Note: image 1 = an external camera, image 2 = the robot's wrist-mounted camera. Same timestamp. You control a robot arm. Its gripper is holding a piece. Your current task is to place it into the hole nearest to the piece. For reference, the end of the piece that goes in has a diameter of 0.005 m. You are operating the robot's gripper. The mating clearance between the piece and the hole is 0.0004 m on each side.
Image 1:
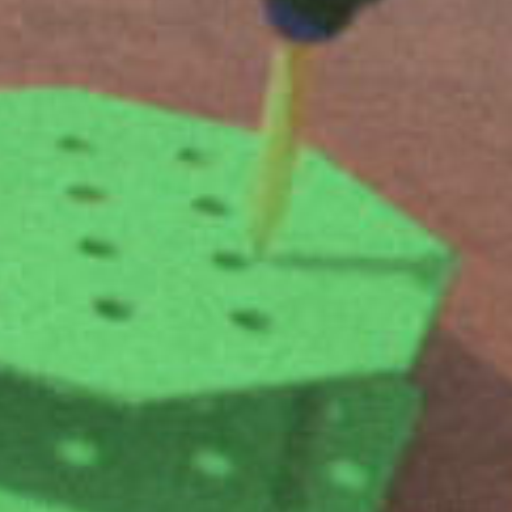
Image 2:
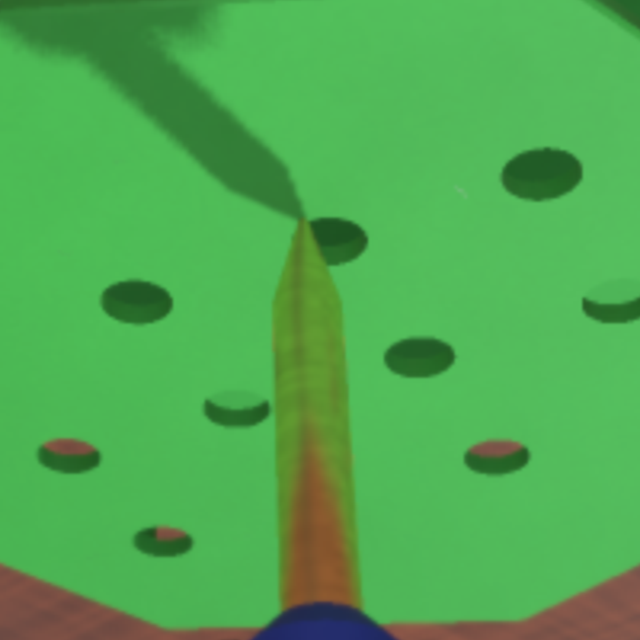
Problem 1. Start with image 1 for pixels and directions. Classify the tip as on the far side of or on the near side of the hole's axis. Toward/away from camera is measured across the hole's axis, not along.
far side
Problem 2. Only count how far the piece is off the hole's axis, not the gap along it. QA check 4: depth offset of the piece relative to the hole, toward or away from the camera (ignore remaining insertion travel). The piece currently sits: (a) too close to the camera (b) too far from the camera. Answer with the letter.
b
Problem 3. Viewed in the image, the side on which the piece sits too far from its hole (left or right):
Right
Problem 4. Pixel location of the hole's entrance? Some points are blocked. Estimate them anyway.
(232, 260)
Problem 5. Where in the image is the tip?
(256, 259)
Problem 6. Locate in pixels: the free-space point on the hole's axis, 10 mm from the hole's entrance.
(246, 188)
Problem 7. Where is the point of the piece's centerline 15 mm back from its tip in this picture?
(277, 151)
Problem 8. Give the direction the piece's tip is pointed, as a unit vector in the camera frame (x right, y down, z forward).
[-0.13, 0.89, 0.44]
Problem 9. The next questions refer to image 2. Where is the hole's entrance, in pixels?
(329, 241)
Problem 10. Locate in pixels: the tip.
(303, 221)
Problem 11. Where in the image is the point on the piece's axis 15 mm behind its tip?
(311, 399)
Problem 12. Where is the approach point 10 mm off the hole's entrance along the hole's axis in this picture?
(334, 355)
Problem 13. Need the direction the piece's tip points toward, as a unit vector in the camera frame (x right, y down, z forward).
[0.02, -0.65, 0.76]
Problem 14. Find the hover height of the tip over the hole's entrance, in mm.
0
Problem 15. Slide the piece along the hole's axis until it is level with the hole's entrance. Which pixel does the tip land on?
(303, 219)
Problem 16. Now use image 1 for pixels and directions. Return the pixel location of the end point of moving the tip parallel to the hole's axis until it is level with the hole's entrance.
(256, 261)
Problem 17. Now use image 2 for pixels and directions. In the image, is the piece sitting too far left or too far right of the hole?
Left
